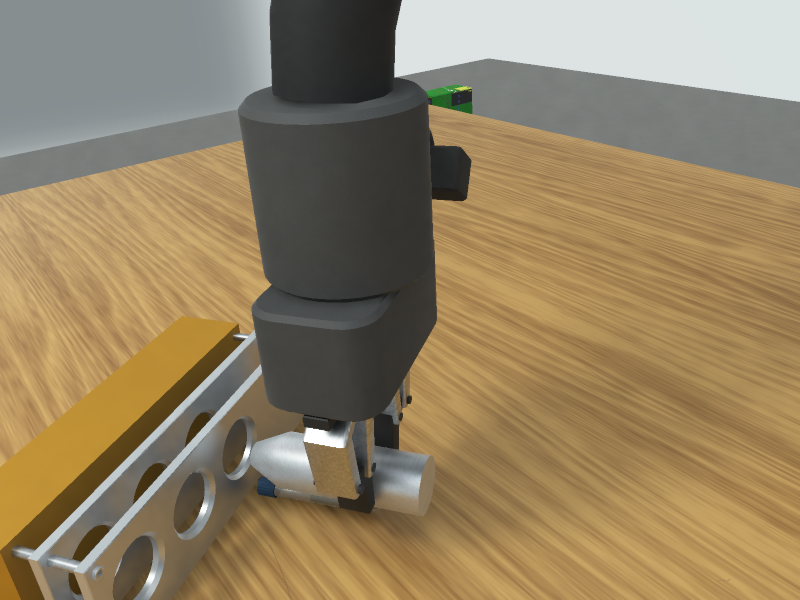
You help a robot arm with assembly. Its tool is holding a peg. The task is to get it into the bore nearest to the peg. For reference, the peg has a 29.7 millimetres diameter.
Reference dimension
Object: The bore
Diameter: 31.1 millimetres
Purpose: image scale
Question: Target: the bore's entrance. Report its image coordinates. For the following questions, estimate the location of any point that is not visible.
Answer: (240, 447)

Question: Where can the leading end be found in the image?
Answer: (256, 454)

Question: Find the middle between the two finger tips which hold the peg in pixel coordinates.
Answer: (370, 480)

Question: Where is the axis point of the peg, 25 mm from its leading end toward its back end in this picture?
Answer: (298, 461)

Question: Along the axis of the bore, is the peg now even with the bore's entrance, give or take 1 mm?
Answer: No

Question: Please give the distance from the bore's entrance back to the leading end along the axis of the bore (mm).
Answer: 12.4

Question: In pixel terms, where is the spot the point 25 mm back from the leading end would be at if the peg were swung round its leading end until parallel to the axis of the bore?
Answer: (298, 462)

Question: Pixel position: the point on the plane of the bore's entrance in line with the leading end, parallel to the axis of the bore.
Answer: (236, 450)

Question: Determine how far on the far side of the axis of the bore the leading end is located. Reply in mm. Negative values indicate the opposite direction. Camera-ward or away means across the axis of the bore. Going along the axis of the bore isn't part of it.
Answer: -3.9

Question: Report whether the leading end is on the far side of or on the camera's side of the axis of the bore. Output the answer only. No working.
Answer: Camera's side

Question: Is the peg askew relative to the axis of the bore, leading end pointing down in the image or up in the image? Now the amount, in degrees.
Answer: 0 deg

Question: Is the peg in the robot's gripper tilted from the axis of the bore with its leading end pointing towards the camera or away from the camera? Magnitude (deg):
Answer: 0 deg
